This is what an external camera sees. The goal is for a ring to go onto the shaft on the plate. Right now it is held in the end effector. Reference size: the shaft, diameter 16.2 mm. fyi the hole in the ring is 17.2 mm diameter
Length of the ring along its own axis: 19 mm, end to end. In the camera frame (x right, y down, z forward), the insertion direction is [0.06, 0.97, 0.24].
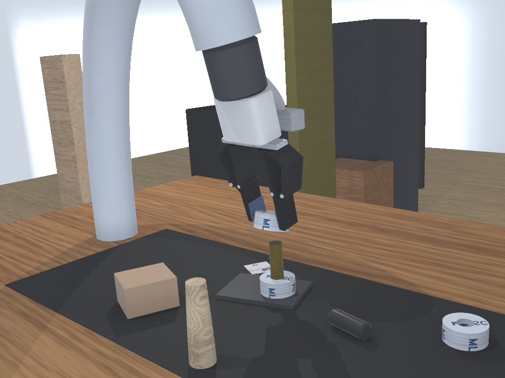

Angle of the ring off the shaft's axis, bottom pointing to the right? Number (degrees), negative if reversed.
-10

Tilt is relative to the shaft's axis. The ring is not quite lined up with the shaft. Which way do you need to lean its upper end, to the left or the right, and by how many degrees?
To the left, 10°

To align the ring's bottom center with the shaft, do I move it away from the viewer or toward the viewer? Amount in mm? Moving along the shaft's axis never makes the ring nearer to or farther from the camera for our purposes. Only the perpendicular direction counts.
Can't tell exactly from this view: probably between 13 mm toward and 2 mm away. A closer look or another angle would help.

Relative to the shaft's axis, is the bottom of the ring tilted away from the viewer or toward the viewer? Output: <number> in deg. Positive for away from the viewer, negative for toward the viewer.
-11

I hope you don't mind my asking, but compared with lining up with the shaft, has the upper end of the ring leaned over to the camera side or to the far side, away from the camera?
Far side
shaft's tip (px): [275, 242]
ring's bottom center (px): [271, 228]
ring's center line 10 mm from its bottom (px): [272, 220]
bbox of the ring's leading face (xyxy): [253, 225, 289, 231]
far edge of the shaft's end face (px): [275, 240]
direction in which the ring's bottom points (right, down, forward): [-0.11, 0.99, 0.06]
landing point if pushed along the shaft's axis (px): [272, 242]
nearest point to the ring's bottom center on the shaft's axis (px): [274, 229]
